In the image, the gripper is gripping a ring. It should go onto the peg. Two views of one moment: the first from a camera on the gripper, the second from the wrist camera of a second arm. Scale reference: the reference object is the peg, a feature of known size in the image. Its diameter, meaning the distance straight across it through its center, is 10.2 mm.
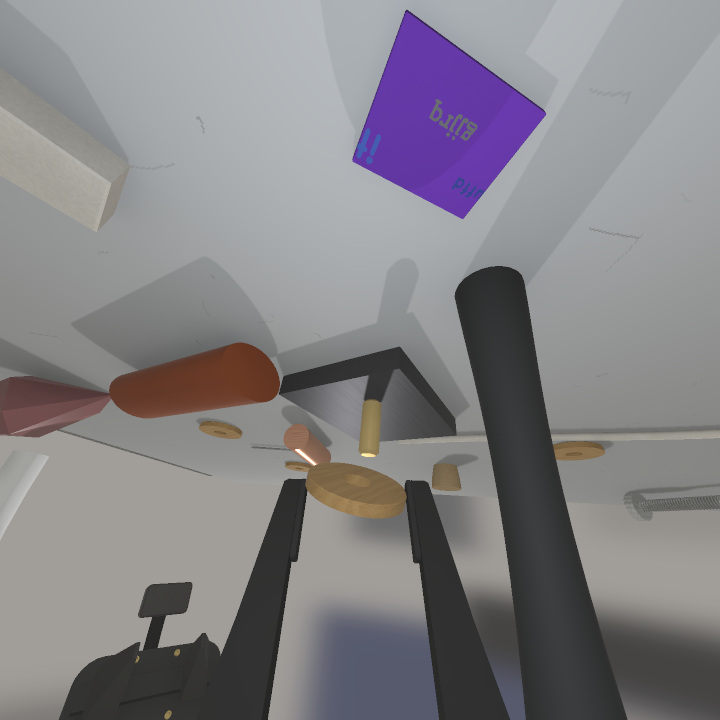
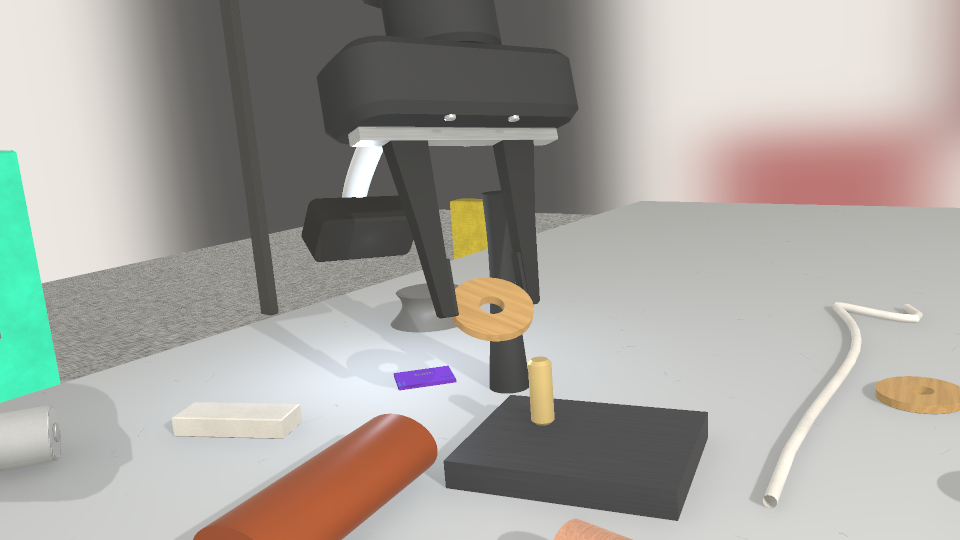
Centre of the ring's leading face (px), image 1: (357, 480)
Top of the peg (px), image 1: (368, 455)
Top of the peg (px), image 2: (539, 359)
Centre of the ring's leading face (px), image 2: (491, 311)
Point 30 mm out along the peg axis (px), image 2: (535, 291)
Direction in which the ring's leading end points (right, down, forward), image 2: [-0.10, 0.77, 0.64]
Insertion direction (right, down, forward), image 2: [0.07, 0.98, 0.21]
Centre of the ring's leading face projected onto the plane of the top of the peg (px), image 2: (493, 347)
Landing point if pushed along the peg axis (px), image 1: (361, 436)
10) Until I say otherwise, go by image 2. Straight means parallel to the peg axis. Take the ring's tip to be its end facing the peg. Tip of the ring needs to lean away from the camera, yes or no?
No
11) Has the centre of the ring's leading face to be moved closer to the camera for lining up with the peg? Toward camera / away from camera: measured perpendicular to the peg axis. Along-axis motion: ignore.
Yes
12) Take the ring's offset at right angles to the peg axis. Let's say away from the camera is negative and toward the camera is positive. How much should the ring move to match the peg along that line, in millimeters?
+20.2 mm
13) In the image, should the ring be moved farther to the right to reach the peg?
Yes
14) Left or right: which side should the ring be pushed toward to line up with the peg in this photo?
right
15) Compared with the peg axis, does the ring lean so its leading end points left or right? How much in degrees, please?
Left, 10°
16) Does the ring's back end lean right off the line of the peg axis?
Yes
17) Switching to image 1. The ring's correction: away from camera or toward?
Away from the camera.
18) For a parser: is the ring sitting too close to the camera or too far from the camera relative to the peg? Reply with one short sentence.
It is too close to the camera.
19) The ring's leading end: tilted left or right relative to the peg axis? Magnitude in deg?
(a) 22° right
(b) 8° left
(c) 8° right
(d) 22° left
c
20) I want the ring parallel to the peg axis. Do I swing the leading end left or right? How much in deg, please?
Left, 8°
